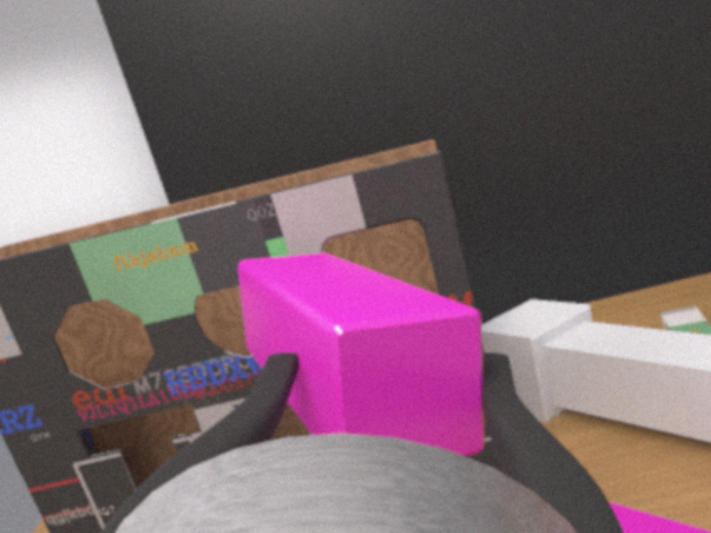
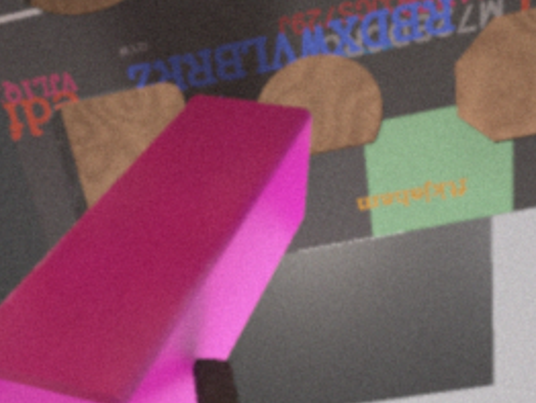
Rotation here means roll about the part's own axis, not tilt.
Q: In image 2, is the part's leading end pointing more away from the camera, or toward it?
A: Away
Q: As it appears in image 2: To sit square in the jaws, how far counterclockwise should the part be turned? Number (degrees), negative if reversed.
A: -3
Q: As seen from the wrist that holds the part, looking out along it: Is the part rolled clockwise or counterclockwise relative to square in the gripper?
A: Counterclockwise
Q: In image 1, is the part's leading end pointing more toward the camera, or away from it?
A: Away
